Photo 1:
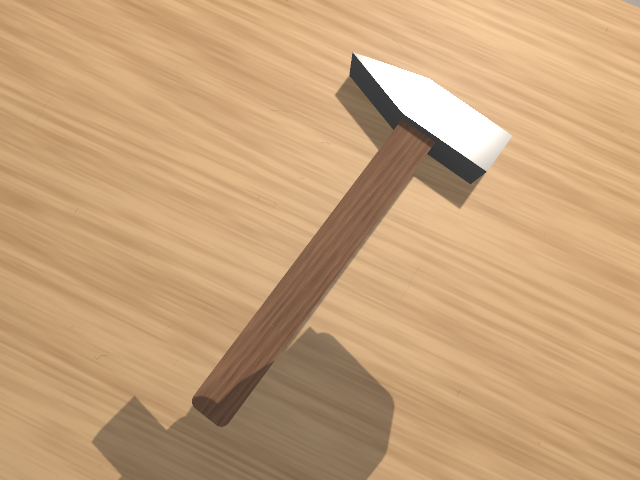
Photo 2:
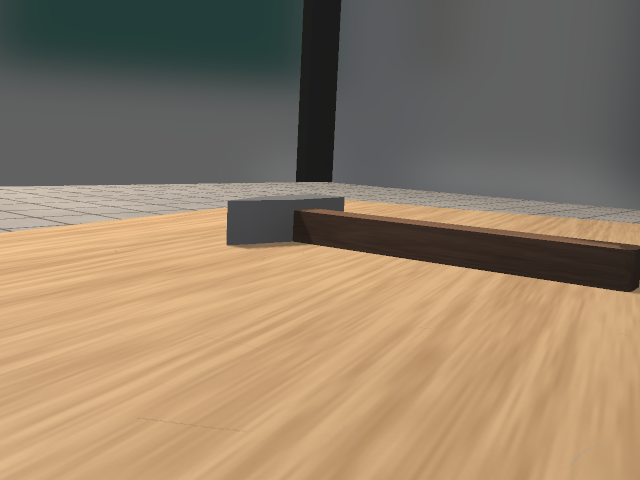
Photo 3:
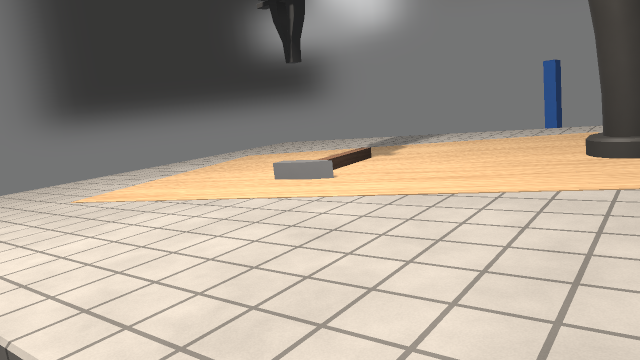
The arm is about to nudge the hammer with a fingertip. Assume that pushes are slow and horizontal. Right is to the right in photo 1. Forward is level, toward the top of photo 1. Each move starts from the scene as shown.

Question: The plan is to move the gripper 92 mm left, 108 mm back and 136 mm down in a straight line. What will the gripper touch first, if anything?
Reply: The hammer

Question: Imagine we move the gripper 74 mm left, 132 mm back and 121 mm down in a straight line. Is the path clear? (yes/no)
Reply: yes

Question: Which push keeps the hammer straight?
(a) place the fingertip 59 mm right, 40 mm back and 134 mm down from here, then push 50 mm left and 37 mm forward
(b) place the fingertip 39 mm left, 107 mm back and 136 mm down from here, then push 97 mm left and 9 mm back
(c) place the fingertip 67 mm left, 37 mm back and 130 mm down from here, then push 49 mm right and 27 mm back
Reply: (a)
